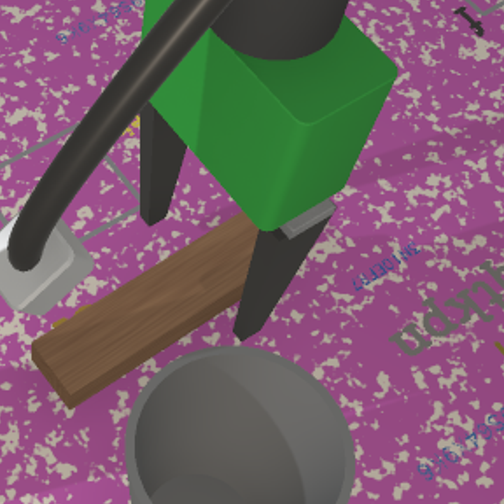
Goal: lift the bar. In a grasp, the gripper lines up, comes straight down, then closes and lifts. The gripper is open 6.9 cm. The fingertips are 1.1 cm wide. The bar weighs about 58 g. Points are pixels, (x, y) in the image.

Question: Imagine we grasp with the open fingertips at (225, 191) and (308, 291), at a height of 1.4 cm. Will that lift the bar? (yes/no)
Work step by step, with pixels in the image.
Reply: Way in: clear.
The fingers overlap it by 0.7 cm from their tips.
Width at the pads: 3.2 cm
Once gripped, the pads press on it head-on.
Weight: about 58 g
Center of mass: (169, 301), 6.0 cm horizontally from the middle of where it's gripped
The pads can hold that.
Answer: yes
